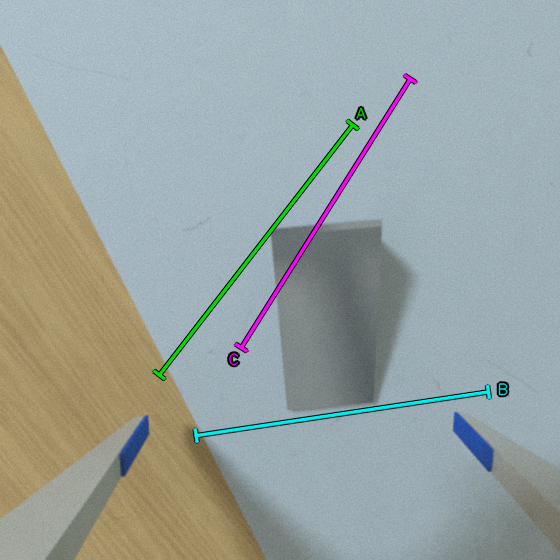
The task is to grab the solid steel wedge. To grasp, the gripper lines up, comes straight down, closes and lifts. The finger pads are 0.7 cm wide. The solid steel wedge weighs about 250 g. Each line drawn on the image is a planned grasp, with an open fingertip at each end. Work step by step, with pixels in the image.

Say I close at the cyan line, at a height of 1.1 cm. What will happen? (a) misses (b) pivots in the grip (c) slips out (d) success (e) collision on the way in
Open fingertips: (196, 435) and (488, 391)
Way in: clear.
Between the pads: nothing. They close 0.7 cm short of it.
Answer: a
